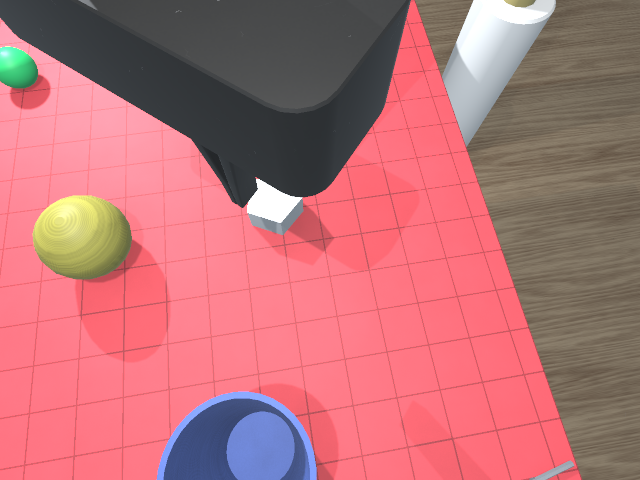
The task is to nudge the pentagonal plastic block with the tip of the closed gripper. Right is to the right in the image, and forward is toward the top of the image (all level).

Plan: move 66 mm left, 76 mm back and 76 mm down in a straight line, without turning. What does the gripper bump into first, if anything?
Nothing
